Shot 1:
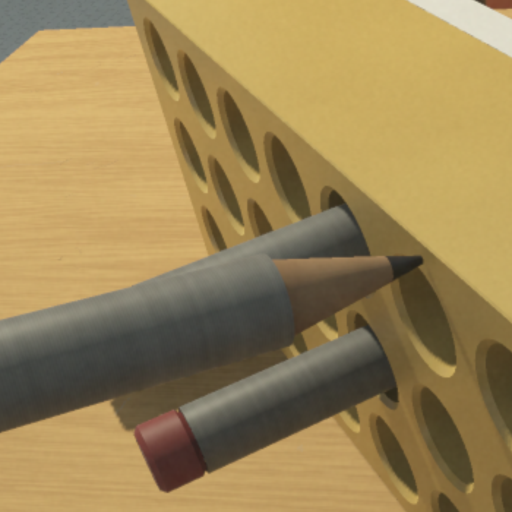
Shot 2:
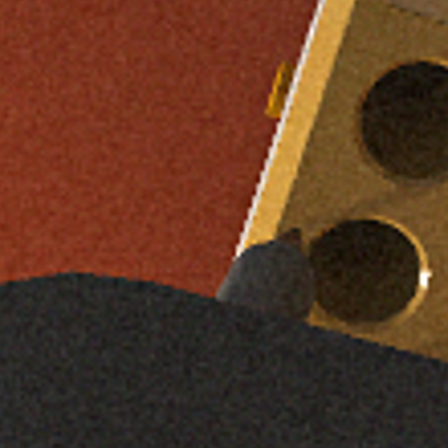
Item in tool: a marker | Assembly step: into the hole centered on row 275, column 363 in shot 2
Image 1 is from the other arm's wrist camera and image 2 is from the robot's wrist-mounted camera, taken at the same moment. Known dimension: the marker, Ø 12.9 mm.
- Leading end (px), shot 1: (421, 259)
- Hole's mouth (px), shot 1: (421, 316)
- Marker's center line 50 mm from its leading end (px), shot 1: (63, 358)
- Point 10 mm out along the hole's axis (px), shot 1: (364, 341)
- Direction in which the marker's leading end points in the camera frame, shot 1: [0.86, -0.28, 0.43]
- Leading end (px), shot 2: (295, 231)
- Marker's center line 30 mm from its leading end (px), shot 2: (264, 303)
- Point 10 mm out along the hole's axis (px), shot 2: (365, 301)
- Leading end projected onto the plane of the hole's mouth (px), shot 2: (295, 230)
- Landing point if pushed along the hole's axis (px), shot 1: (422, 259)
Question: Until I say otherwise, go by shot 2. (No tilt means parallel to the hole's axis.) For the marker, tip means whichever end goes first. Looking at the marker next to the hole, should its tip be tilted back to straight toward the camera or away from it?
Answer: Its tip should be tilted back toward the camera.
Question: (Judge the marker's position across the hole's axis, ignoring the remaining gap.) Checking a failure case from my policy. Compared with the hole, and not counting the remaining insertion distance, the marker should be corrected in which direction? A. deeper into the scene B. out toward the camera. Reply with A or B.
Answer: A
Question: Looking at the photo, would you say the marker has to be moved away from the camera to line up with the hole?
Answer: Yes
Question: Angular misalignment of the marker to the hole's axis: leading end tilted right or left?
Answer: Right
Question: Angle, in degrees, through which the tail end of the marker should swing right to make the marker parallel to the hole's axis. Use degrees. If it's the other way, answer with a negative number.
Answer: +8
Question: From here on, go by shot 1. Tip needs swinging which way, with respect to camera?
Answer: Toward the camera.
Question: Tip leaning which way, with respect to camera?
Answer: Away from the camera.
